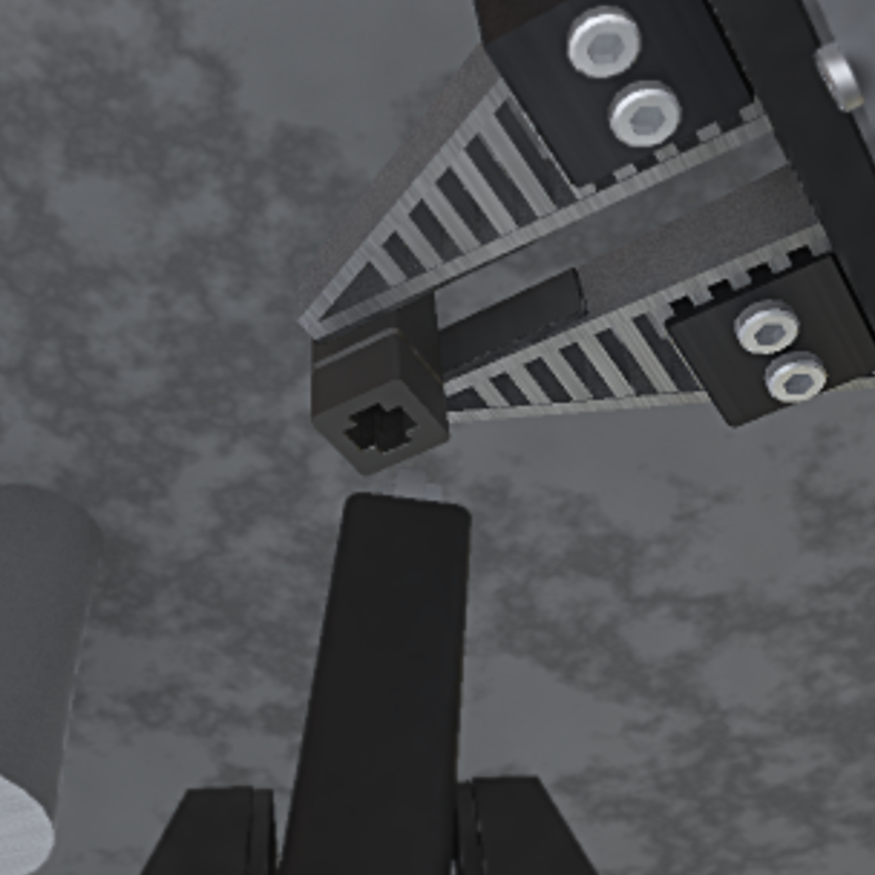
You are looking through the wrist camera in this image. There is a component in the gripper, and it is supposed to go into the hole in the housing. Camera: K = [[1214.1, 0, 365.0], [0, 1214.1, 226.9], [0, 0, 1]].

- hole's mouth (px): (380, 429)
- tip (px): (410, 491)
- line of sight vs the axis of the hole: 48 deg
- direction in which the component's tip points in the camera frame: [0.11, -0.53, 0.84]
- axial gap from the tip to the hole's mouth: 9.3 mm
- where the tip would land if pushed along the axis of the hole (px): (404, 412)
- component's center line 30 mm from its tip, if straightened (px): (435, 844)
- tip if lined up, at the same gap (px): (384, 508)
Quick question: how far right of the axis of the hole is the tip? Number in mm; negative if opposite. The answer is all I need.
+2.3
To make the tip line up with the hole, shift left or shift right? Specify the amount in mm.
left, 2.3 mm
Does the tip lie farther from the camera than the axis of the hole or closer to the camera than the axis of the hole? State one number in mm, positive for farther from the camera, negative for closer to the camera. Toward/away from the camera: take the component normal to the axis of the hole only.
-2.2
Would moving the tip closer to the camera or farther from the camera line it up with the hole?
farther
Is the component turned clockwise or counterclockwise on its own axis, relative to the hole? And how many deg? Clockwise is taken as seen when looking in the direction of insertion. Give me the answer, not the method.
clockwise, 35 deg
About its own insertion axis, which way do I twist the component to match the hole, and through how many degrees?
Counterclockwise, through 35 degrees.
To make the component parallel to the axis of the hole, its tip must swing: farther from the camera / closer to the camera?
closer
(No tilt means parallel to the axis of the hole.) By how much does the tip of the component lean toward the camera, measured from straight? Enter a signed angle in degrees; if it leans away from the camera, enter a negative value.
-6°
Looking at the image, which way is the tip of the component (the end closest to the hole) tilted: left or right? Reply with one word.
right
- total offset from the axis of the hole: 3.2 mm
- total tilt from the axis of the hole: 10 deg
